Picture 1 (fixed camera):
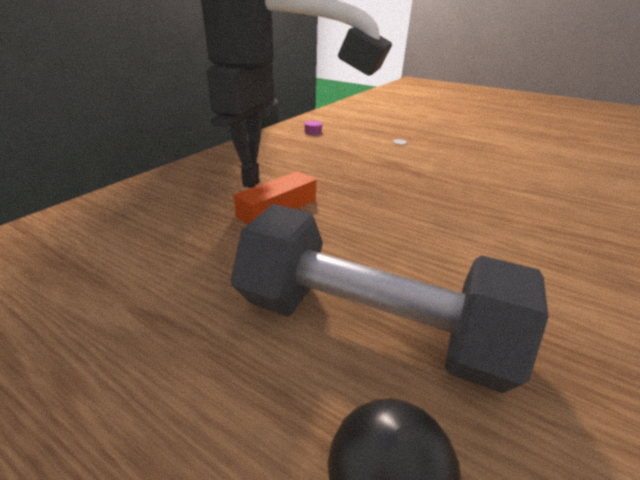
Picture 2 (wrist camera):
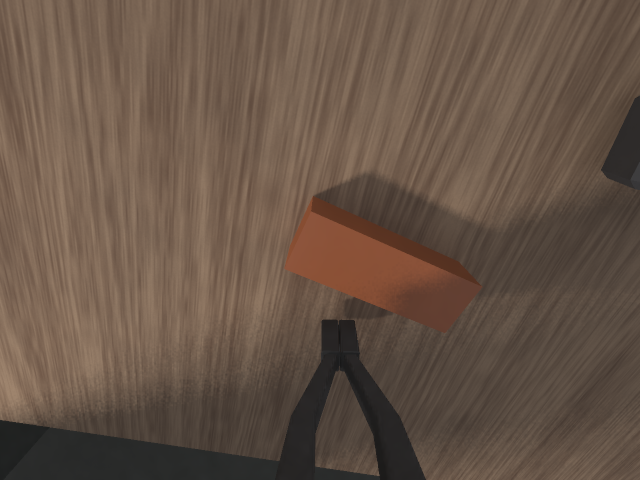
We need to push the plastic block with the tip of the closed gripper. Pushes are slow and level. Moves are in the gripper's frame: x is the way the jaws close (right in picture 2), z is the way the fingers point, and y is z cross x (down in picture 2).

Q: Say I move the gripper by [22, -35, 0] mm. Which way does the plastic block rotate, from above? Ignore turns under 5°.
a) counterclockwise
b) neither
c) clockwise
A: a
